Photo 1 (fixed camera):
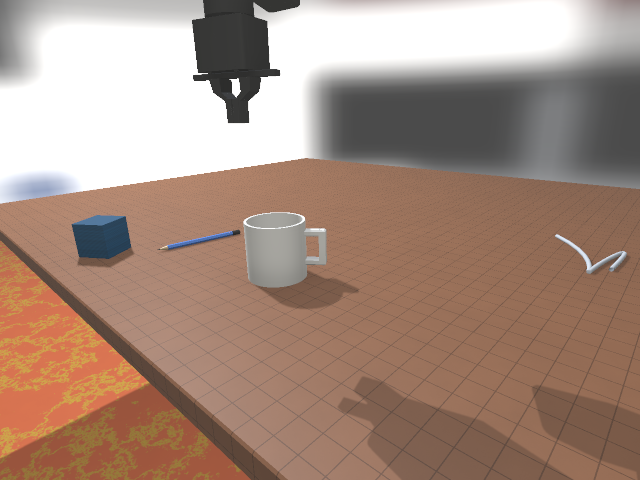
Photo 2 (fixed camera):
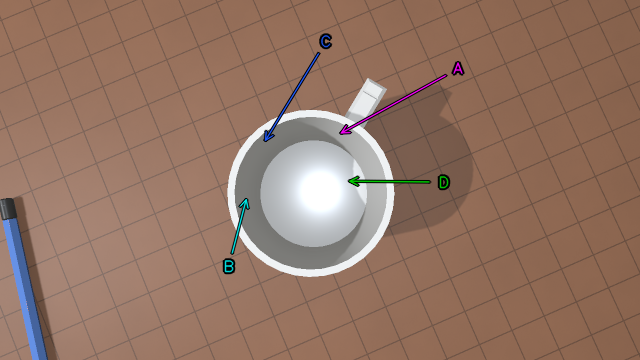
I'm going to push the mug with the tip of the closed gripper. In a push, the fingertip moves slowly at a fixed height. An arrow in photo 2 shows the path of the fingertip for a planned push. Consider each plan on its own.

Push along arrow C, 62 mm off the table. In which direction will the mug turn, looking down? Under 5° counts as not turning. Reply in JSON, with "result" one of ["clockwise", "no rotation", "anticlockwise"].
{"result": "anticlockwise"}

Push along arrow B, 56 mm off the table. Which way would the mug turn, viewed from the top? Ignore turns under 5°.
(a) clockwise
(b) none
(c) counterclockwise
a
